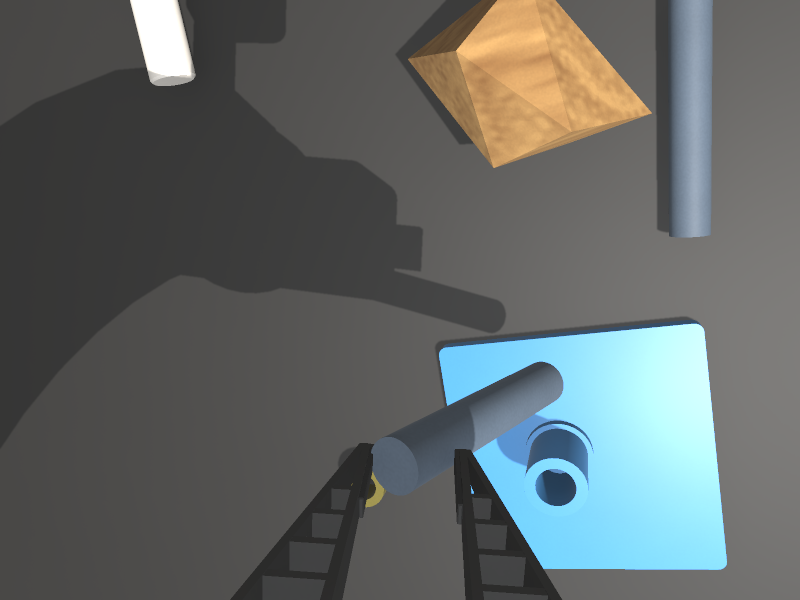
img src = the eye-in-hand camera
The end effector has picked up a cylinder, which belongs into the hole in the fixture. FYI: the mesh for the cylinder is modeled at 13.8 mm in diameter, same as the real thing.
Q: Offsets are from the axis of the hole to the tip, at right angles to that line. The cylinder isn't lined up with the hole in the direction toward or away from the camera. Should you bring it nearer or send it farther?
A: Farther
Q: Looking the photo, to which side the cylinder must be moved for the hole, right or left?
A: Right
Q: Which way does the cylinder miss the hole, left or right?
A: left
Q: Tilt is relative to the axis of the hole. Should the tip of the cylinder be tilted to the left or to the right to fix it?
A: The tip should be tilted to the left.
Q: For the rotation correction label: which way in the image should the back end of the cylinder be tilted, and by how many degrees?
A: Right, 21°
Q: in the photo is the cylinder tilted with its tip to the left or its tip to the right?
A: right
